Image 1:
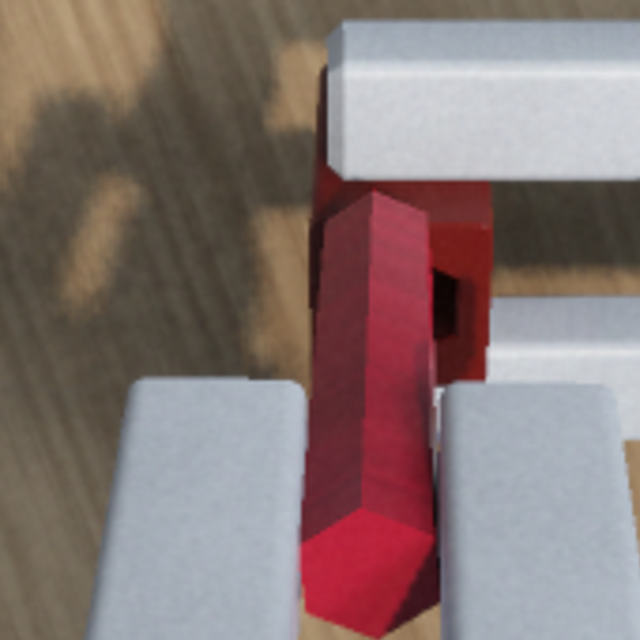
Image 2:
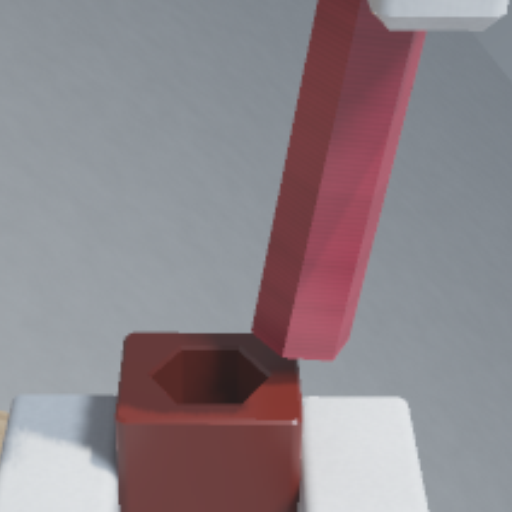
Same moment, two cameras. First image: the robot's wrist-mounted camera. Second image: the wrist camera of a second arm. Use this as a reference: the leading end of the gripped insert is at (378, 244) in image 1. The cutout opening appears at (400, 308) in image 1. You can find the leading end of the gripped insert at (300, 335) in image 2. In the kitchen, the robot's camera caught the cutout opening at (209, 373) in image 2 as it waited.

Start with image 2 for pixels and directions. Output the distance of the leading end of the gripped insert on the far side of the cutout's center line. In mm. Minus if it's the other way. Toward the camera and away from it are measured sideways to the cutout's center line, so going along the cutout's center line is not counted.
+2.6
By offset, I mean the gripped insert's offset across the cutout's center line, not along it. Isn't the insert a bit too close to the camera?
No
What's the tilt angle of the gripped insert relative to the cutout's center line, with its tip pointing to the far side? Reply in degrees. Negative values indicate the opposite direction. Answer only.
-1
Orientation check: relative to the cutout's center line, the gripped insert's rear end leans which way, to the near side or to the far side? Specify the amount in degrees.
1° to the far side
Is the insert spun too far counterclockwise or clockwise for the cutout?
Counterclockwise
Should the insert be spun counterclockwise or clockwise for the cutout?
Clockwise
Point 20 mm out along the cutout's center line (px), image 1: (400, 428)
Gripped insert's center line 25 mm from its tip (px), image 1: (375, 361)
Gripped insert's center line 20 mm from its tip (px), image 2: (336, 173)
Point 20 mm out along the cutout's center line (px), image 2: (210, 213)
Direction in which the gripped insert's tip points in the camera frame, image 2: [-0.16, 0.82, 0.56]
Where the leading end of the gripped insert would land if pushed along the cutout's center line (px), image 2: (298, 363)
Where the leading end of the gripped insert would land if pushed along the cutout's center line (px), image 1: (379, 224)
